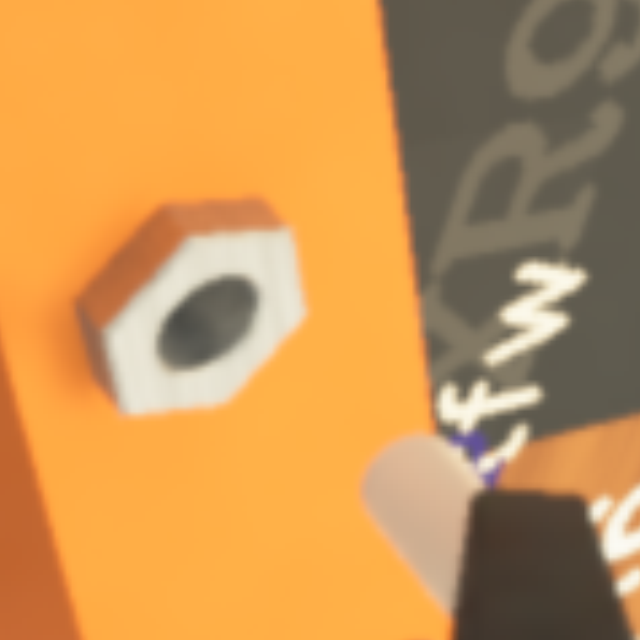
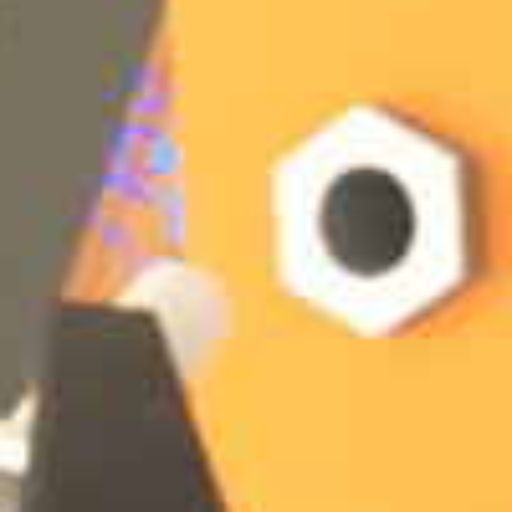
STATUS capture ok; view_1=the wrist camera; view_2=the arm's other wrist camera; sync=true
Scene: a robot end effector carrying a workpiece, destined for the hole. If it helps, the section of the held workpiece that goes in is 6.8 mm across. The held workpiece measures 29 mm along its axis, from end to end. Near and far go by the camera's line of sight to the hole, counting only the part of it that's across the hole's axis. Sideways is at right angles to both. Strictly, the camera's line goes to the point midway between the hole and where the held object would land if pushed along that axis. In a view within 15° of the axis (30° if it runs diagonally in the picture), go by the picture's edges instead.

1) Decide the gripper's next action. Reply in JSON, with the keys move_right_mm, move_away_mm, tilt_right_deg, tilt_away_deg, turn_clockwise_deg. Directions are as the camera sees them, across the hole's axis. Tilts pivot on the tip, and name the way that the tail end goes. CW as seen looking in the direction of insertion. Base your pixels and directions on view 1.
{"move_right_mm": -3.0, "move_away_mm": 3.7, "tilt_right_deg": 2, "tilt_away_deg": 21, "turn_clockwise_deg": 0}
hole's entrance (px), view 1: (210, 326)
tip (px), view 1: (411, 482)
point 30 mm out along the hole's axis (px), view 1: (462, 612)
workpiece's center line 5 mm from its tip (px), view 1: (441, 519)
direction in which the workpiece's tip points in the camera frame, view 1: [-0.40, -0.42, 0.82]
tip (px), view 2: (182, 309)
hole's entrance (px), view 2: (365, 221)
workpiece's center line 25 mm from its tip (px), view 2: (35, 477)
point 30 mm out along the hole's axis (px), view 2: (137, 249)
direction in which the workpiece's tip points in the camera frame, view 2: [0.37, -0.36, 0.86]
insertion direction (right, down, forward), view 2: [0.55, -0.04, 0.83]
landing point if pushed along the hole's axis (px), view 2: (350, 284)
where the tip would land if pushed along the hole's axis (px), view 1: (220, 271)

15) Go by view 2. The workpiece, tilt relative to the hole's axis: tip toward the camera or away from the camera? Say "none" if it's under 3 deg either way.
away

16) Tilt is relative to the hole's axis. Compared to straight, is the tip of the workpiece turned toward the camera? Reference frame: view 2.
No

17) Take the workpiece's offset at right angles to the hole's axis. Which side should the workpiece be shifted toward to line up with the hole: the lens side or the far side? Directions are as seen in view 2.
the lens side

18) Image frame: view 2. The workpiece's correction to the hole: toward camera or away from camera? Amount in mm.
Toward camera, 2.0 mm.
